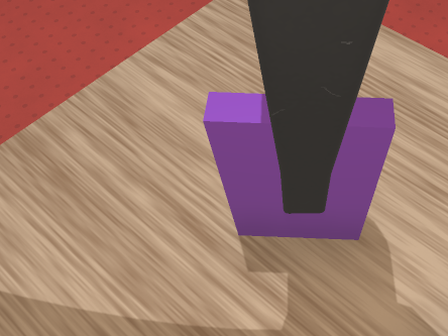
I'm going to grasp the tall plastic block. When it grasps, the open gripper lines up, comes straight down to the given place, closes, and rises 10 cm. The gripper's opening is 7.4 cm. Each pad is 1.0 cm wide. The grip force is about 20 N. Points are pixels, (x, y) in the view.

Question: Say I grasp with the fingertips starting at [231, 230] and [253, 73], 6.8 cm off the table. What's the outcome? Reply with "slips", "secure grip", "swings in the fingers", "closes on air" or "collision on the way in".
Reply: secure grip
